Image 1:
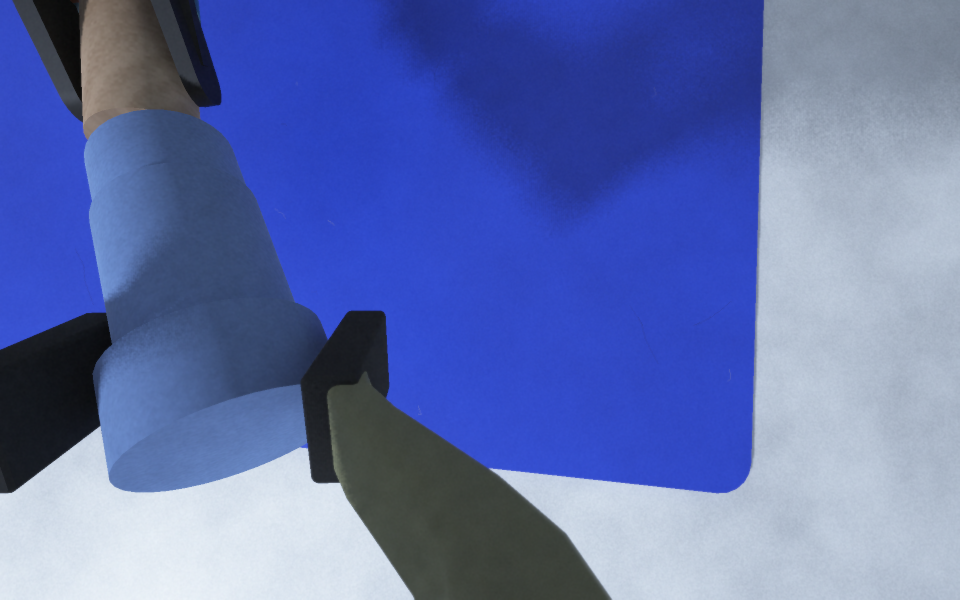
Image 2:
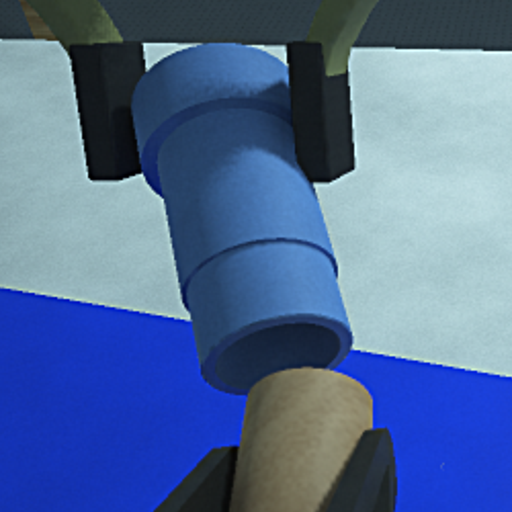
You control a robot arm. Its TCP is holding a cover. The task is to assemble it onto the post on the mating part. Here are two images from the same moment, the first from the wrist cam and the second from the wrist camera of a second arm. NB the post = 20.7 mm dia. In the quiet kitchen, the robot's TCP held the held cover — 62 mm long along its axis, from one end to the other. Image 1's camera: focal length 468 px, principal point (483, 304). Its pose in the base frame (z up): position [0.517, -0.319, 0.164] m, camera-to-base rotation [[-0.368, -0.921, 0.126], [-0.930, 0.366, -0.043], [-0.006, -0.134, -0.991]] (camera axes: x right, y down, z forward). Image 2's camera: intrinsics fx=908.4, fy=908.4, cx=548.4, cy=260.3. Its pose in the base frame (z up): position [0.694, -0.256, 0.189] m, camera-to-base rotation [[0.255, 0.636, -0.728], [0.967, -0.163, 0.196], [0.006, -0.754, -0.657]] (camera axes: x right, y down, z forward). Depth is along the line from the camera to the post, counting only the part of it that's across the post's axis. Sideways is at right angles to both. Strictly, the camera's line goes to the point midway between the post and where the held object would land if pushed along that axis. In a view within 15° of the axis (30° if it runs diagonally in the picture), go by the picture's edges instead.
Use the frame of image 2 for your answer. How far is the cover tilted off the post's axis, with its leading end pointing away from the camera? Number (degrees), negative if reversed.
7
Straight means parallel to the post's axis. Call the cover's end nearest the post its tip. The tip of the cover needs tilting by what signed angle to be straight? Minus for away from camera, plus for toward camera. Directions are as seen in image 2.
+7°
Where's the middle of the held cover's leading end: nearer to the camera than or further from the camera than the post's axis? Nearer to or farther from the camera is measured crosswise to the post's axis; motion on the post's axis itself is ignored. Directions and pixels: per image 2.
nearer
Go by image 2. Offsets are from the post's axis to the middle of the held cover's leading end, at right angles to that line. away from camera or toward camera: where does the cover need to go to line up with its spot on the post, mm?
away from camera, 1.3 mm
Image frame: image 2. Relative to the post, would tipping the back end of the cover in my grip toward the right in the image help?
Yes
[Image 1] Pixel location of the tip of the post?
(146, 139)
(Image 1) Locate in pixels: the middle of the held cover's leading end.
(165, 162)
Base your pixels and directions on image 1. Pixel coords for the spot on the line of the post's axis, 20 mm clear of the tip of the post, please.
(152, 225)
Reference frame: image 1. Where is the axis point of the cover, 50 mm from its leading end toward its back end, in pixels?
(226, 373)
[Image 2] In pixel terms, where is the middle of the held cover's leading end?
(279, 357)
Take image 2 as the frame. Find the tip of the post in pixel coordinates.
(310, 405)
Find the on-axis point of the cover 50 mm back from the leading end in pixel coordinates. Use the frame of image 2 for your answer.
(229, 146)
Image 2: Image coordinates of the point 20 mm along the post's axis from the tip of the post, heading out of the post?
(319, 315)
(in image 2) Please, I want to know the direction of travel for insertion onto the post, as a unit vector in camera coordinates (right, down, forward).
[0.10, 0.72, -0.69]
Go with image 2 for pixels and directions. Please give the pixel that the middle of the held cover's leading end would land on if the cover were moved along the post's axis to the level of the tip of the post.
(274, 398)
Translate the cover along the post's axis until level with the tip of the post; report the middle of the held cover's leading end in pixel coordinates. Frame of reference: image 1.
(163, 126)
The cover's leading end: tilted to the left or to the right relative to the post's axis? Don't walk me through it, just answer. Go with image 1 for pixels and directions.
left
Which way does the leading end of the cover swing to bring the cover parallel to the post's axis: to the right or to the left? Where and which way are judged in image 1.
right
